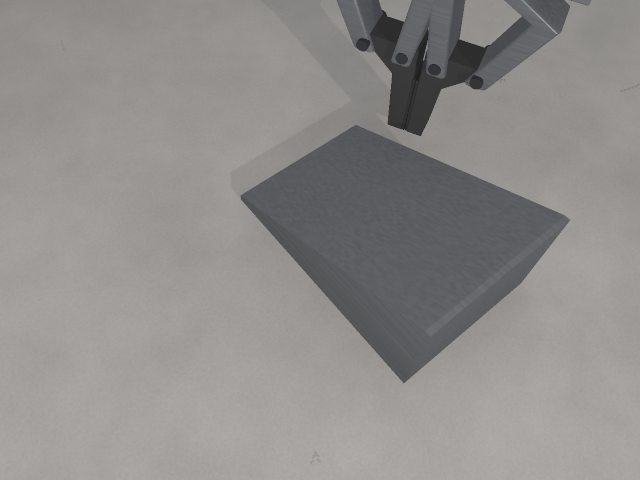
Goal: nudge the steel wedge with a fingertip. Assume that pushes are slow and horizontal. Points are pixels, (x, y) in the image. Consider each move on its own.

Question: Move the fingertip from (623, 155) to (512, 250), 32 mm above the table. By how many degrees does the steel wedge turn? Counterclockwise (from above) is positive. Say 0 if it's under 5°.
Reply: -17

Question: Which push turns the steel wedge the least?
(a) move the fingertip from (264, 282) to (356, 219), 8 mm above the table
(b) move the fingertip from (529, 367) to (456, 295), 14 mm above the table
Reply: (b)

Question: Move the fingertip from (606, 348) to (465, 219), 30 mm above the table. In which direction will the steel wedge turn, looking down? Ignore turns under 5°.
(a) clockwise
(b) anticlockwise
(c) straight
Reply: b

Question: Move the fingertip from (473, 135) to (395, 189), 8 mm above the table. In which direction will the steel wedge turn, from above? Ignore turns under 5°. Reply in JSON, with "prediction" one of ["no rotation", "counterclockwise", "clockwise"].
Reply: {"prediction": "counterclockwise"}

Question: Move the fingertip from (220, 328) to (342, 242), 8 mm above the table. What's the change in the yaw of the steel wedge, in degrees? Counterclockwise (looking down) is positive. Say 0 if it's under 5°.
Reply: -15

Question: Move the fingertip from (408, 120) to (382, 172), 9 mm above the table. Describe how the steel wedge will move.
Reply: It slides, and turns counterclockwise by about 20° (seen from above).
